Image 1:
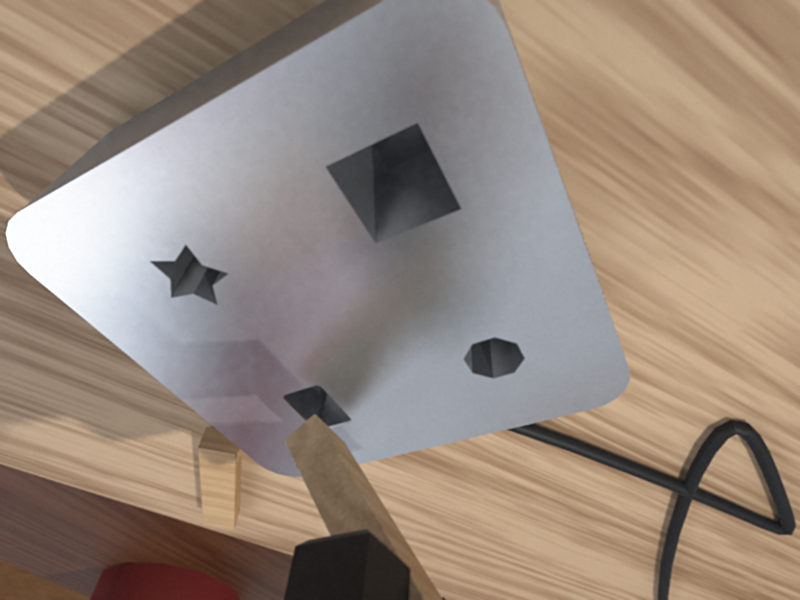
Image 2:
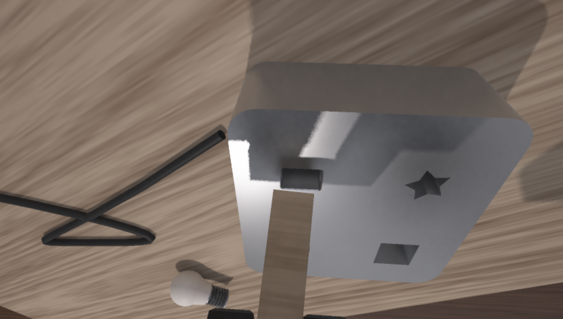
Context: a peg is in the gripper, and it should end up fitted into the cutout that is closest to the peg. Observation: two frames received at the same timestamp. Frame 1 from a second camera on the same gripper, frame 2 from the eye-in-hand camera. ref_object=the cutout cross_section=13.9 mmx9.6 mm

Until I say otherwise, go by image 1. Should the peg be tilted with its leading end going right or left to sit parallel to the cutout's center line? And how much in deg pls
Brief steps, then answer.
Leading end at [315, 441]
20 mm back along its center line: [352, 507]
If it were straight, that would be at [296, 531]
The difference has a component of 48.9 px right
At about 5.26 px/mm, that's 48.9 / 5.26 = 9.3 mm
Its back end leans asin(9.3 / 20) = 28° that way, so its leading end points left
Answer: Right, 28 degrees

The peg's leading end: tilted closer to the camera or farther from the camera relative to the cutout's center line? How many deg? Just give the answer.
Farther, 21 degrees

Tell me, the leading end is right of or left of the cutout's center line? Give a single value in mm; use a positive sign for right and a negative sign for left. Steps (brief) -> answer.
Leading end at [315, 441], cutout at [317, 409]
Gap along the axis ≈ 6.9 mm
Pushed straight in, it lands at [321, 415]
Its miss has a component of 4.5 px right
Scale that way ≈ 4.42 px/mm
Offset = 4.5 / 4.42 = 1.0 mm
Answer: 1.0

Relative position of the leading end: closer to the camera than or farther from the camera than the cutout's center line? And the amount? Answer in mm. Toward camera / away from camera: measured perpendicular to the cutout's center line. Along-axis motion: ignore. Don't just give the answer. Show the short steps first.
Image 1: leading end at [315, 441], cutout at [317, 409]
Image 2: leading end at [293, 193], cutout at [301, 179]
Let g be the gap along the axis, d the offset away from image 1's camera, and s the offset to the right in image 1
s ≈ 1.0 mm
In image 1 it looks 6.9 mm out along the axis: 0.81 g + 0.59 d = 6.9
In image 2 it looks 4.4 mm out along the axis: 0.71 g - 0.48 d + 0.52 s = 4.4
Solving: g = 6.9 mm, d = 2.2 mm
Answer: Farther, 2.2 mm
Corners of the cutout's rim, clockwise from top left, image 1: [282, 396], [318, 385], [351, 421], [317, 430]
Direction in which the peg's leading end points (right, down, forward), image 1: [-0.47, -0.41, 0.78]
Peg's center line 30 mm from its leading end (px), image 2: [283, 293]
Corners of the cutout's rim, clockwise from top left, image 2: [280, 168], [323, 170], [320, 190], [280, 188]
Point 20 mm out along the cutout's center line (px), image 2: [300, 228]
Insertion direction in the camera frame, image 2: [0.06, -0.66, 0.75]
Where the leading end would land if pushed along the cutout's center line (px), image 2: [294, 178]

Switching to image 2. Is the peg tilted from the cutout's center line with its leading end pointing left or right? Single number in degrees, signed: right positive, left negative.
4

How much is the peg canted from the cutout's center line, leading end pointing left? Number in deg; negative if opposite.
-4
